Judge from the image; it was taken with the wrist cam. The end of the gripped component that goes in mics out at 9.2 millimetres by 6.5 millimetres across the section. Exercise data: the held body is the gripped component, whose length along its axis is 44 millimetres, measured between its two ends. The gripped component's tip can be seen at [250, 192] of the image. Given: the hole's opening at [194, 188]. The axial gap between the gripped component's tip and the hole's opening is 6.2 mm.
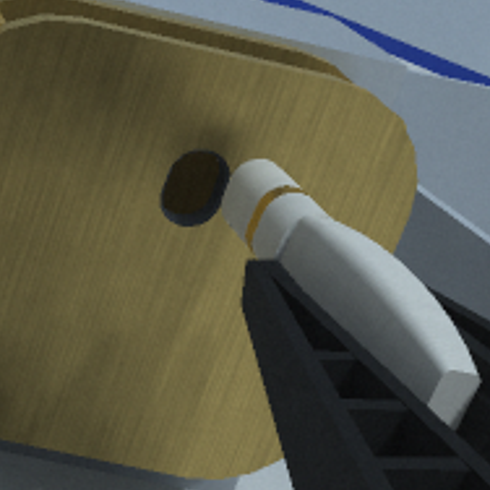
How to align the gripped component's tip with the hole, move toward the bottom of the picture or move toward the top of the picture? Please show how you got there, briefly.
Tip at [250, 192], hole at [194, 188]
Gap along the axis ≈ 6.2 mm
Pushed straight in, it lands at [233, 172]
Its miss has a component of 16.0 px toward the top of the picture
Scale that way ≈ 7.48 px/mm
Offset = 16.0 / 7.48 = 2.1 mm
Answer: down
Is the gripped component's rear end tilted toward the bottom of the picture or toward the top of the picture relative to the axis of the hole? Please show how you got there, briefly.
Tip at [250, 192]
30 mm back along its center line: [373, 323]
If it were straight, that would be at [356, 313]
The difference has a component of 10.6 px toward the bottom of the picture
At about 9.24 px/mm, that's 10.6 / 9.24 = 1.1 mm
Its rear end leans asin(1.1 / 30) = 2° that way, so its tip points toward the top of the picture
Answer: down
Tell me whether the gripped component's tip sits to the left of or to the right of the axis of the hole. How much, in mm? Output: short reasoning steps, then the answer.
Tip at [250, 192], hole at [194, 188]
Gap along the axis ≈ 6.2 mm
Pushed straight in, it lands at [233, 172]
Its miss has a component of 36.4 px to the right
Scale that way ≈ 8.05 px/mm
Offset = 36.4 / 8.05 = 4.5 mm
Answer: right, 4.5 mm
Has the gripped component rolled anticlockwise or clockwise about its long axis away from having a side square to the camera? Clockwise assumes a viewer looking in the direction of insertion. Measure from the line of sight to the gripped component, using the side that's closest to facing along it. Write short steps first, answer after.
Across its tip, its midline runs from [237, 223] to [264, 160]
Square to the camera, that would run from [222, 215] to [279, 168]
So it's rolled about 31° anticlockwise
Answer: anticlockwise
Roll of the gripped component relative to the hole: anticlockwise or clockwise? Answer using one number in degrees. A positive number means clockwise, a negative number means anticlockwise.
2
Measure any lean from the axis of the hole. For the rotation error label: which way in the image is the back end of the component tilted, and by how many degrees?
Right, 3°
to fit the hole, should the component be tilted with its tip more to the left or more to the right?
right
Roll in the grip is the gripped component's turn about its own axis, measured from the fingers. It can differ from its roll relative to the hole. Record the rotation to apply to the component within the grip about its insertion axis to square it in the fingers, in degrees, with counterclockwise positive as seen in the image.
+15°
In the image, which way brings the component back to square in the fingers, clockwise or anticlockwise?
anticlockwise
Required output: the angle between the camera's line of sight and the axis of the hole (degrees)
29°
